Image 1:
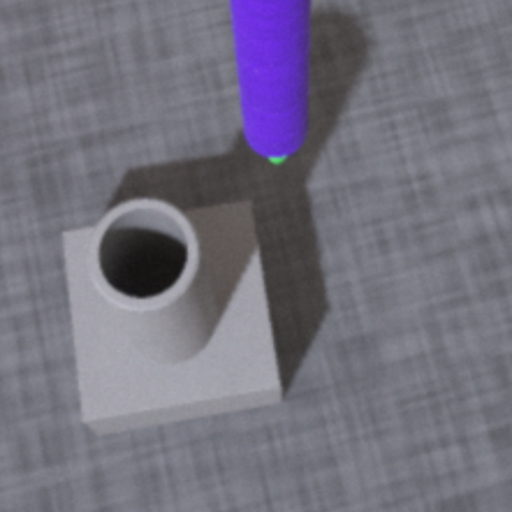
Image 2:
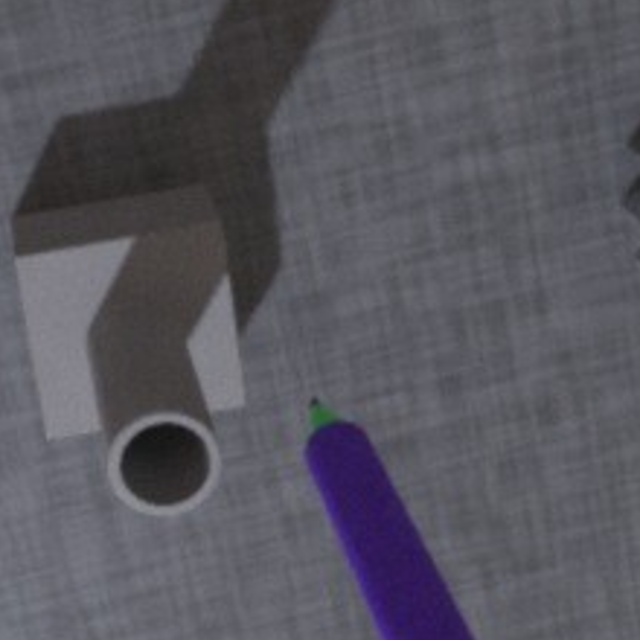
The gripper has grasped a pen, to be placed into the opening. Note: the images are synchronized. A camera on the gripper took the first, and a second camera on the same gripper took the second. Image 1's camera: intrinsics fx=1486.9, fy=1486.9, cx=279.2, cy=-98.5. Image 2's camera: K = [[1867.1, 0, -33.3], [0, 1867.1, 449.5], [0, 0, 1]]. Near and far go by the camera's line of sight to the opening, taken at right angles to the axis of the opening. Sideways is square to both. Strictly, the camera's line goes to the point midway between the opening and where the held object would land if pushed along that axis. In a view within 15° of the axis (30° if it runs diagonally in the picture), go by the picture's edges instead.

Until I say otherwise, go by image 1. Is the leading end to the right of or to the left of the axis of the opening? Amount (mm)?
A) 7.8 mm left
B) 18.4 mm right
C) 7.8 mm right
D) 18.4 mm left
B
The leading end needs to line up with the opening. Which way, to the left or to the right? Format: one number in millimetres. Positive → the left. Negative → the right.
18.4
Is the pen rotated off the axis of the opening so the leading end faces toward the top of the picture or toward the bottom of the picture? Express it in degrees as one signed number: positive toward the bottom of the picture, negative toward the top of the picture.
0.0
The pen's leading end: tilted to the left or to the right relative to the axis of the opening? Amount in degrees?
0.0°
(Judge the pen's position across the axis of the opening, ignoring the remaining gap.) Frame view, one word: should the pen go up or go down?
down
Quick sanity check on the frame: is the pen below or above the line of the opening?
Above
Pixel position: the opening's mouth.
[143, 252]
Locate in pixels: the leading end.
[277, 162]
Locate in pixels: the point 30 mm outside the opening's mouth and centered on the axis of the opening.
[119, 199]
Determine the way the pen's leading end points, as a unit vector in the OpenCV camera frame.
[0.01, 0.42, 0.91]
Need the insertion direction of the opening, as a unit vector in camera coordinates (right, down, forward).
[0.01, 0.42, 0.91]
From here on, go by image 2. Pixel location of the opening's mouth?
[165, 464]
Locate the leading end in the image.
[313, 400]
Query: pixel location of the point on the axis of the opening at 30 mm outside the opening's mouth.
[189, 562]
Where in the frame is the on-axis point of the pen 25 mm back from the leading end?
[350, 476]
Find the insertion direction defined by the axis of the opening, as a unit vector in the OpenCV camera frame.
[0.00, -0.38, 0.92]
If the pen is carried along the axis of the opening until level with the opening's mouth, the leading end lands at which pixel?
[306, 385]
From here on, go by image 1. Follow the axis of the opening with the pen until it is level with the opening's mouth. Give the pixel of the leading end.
[277, 172]
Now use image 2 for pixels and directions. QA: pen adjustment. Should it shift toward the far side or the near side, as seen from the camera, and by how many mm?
Far side, 4.1 mm
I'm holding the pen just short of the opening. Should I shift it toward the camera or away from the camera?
I should shift it away from the camera.
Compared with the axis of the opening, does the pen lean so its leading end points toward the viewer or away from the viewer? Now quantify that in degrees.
0.0°
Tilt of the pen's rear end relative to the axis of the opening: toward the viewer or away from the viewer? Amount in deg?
0.0°
